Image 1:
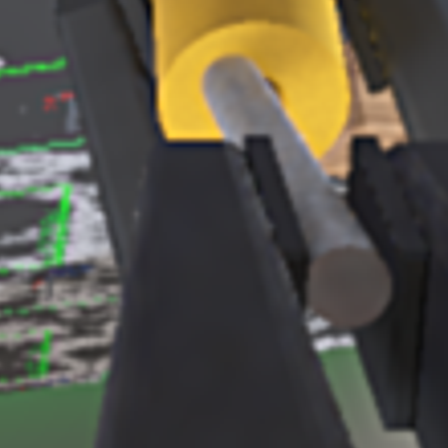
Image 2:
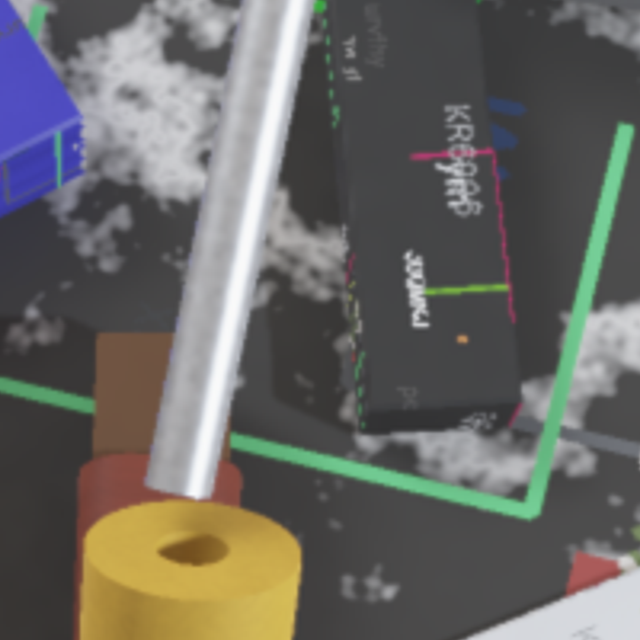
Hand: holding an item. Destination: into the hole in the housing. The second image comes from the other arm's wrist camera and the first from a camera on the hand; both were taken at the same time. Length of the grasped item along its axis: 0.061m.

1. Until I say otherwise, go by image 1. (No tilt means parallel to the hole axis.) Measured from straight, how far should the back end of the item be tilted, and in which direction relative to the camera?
21°, away from the camera

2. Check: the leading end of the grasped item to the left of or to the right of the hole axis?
left

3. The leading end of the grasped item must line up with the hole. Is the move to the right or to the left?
right

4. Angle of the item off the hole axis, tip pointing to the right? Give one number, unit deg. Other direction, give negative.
-5

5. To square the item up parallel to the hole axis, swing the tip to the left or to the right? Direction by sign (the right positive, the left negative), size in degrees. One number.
+5

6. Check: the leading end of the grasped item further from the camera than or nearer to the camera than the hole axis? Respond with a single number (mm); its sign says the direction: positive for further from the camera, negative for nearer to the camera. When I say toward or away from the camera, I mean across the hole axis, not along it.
-4.0

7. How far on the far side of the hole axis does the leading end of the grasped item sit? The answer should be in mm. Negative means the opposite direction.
-4.0
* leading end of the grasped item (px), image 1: (231, 84)
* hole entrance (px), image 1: (254, 103)
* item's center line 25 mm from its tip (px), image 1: (269, 150)
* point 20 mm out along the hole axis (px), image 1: (270, 240)
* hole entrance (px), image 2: (192, 548)
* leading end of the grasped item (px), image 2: (177, 490)
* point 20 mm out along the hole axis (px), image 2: (214, 294)
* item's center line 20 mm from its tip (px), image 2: (232, 225)
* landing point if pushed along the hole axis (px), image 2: (175, 522)
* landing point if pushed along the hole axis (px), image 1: (229, 66)
